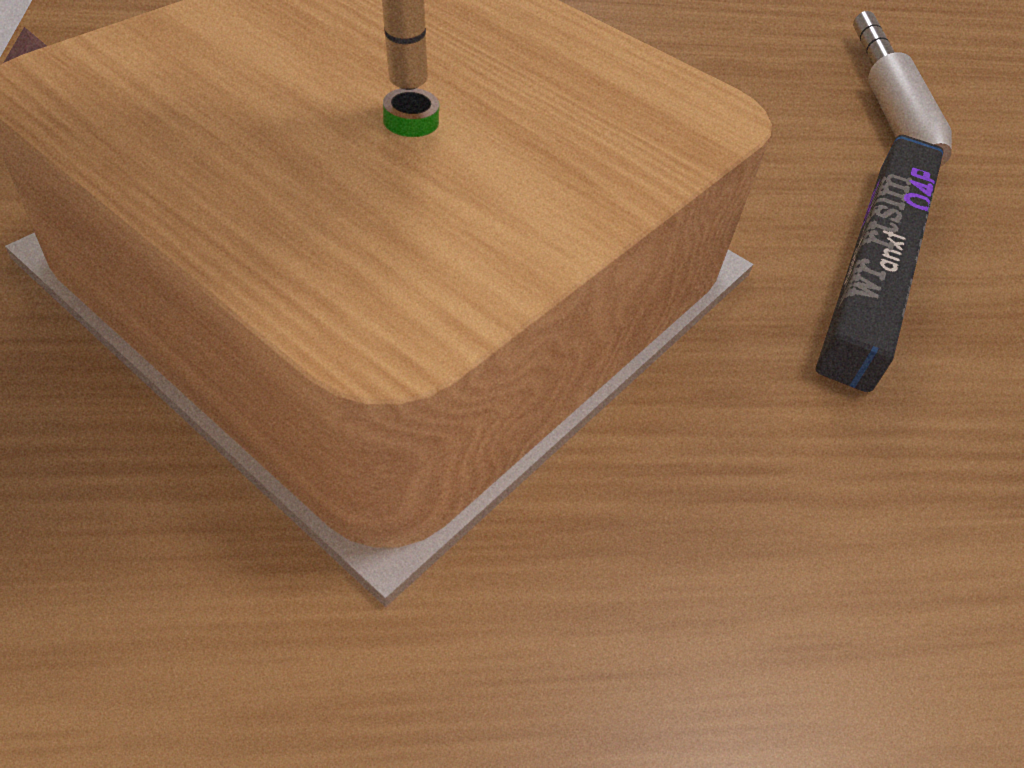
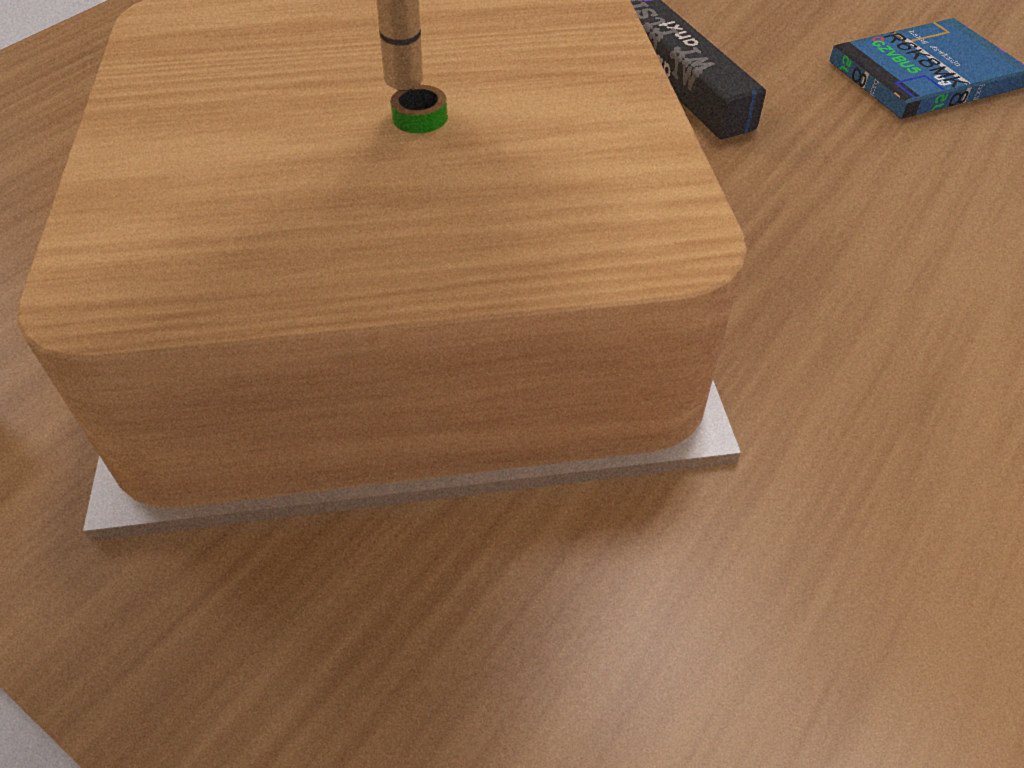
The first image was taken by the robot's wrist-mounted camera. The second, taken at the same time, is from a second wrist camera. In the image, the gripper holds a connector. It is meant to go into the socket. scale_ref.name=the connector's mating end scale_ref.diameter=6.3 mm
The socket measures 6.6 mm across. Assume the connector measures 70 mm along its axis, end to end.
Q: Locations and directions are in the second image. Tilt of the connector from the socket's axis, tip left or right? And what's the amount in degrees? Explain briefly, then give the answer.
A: Tip at x=403, y=82
10 mm back along its center line: x=399, y=27
If it were straight, that would be at x=397, y=23
The difference has a component of 2.2 px right
At about 6.52 px/mm, that's 2.2 / 6.52 = 0.3 mm
Its top leans asin(0.3 / 10) = 2° that way, so its tip points left
Answer: 2° left

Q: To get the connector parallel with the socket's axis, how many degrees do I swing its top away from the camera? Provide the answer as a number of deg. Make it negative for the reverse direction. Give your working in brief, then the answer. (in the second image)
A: If it were straight, the connector would be seen about 60° from end-on
It's seen about 53° from end-on
Its top leans 60 - 53 = 7° toward the camera, so its tip points away from the camera
Answer: 7

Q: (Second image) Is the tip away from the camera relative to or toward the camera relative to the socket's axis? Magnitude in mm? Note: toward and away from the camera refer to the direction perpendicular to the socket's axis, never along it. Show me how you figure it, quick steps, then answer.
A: The second image: tip at x=403, y=82, socket at x=418, y=99
The first image: tip at x=408, y=81, socket at x=411, y=103
Let g be the gap along the axis, d the offset away from the second image's camera, and s the offset to the right in the second image
s ≈ -2.0 mm
In the second image it looks 2.8 mm out along the axis: 0.86 g + 0.51 d = 2.8
In the first image it looks -0.4 mm across the axis (right is positive): 0.71 d + 0.7 s = -0.4
Solving: g = 2.4 mm, d = 1.4 mm
Answer: 1.4 mm away
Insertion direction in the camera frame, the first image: [-0.10, 0.64, 0.76]
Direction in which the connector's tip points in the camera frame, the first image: [-0.04, 0.56, 0.83]
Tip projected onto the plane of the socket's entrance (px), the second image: x=405, y=96
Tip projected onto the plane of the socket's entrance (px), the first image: x=408, y=94

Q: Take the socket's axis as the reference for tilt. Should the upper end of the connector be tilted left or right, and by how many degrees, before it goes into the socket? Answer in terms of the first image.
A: Right, 4 degrees

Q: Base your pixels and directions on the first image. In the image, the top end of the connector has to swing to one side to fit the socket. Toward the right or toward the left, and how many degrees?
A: Toward the right, 4°
